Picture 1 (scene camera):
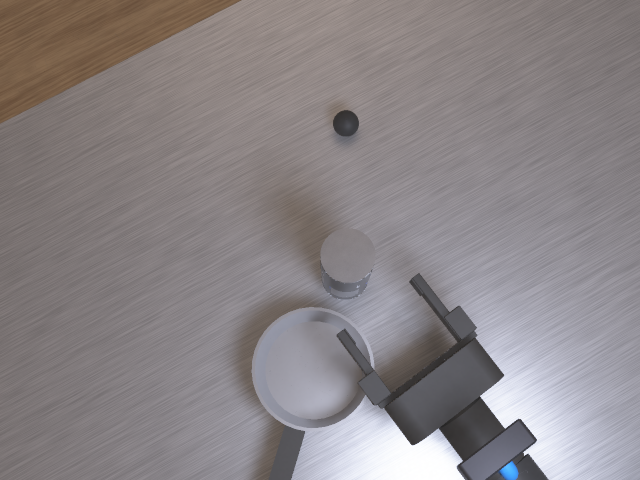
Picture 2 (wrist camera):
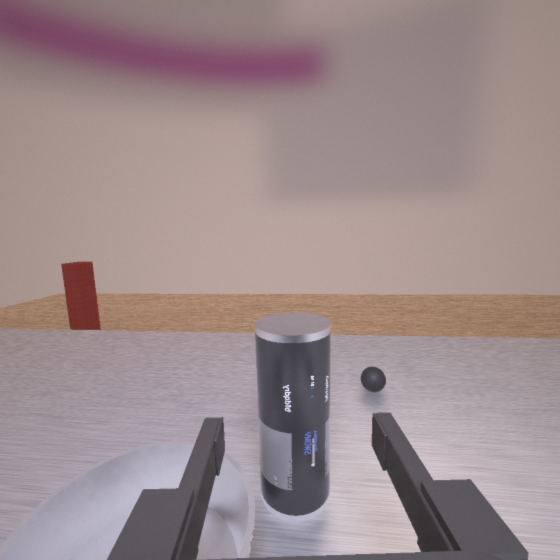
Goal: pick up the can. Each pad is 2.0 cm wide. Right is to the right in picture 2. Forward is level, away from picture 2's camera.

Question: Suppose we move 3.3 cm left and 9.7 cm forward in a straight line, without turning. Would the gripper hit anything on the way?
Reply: Yes
